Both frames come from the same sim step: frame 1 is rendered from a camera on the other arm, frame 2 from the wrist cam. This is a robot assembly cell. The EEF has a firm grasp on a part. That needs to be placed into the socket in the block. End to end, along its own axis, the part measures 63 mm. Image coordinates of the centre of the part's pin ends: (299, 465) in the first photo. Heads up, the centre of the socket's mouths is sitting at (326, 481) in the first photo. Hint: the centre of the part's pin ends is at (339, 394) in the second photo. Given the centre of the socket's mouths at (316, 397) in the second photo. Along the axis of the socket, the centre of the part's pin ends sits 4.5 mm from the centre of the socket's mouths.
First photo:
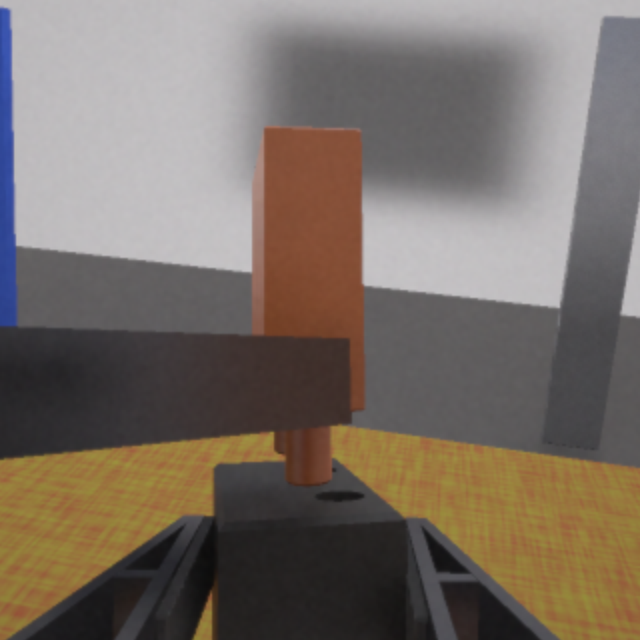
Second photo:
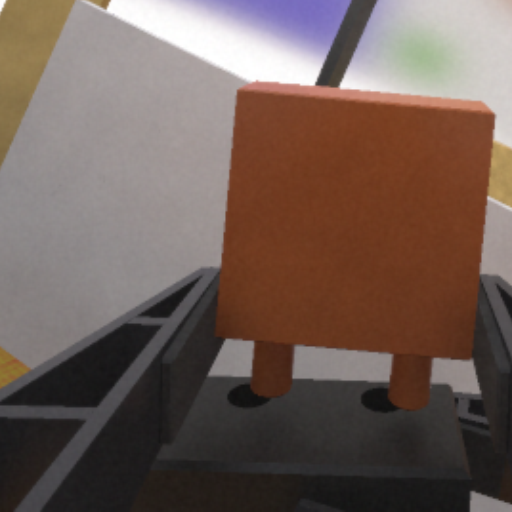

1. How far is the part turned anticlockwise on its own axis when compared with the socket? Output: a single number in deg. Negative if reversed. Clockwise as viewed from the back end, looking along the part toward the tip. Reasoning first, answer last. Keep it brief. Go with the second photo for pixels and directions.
Across its tip, its midline runs from (250, 386) to (428, 402)
Matched to the socket, that would run from (250, 387) to (427, 401)
So it's rolled about 1° clockwise
=> -1

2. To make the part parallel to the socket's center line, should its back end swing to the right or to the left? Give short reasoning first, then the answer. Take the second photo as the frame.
Tip at (339, 394)
50 mm back along its center line: (362, 157)
If it were straight, that would be at (351, 156)
The difference has a component of 10.3 px to the right
At about 4.85 px/mm, that's 10.3 / 4.85 = 2.1 mm
Its back end leans asin(2.1 / 50) = 2° that way, so its tip points to the left
=> left

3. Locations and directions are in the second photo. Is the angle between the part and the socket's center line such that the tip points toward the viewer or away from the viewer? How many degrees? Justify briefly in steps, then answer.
Tip at (339, 394)
50 mm back along its center line: (362, 157)
If it were straight, that would be at (351, 156)
The difference has a component of 0.2 px toward the viewer
At about 1.02 px/mm, that's 0.2 / 1.02 = 0.2 mm
Its back end leans asin(0.2 / 50) = 0° that way
=> 0°

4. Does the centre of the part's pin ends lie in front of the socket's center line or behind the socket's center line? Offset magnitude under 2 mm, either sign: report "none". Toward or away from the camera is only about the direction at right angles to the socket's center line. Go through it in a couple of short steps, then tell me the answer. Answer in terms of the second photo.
The second photo: tip at (339, 394), socket at (316, 397)
The first photo: tip at (299, 465), socket at (326, 481)
Let g be the gap along the axis, d the offset away from the second photo's camera, and s the offset to the right in the second photo
s ≈ 4.9 mm
In the second photo it looks 0.6 mm out along the axis: 0.87 g + 0.5 d - 0.01 s = 0.6
In the first photo it looks -5.4 mm across the axis (right is positive): 0.98 d + 0.2 s = -5.4
Solving: g = 4.5 mm, d = -6.5 mm
=> in front
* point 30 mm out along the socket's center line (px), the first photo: (324, 337)
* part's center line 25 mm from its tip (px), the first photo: (299, 340)
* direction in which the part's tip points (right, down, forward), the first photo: [0.01, 0.99, -0.10]
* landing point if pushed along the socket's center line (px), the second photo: (338, 415)
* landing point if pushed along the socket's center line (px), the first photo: (300, 488)

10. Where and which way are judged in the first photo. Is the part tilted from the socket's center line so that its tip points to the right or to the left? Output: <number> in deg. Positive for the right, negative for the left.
0

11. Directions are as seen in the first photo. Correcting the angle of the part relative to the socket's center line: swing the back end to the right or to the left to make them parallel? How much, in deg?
0°
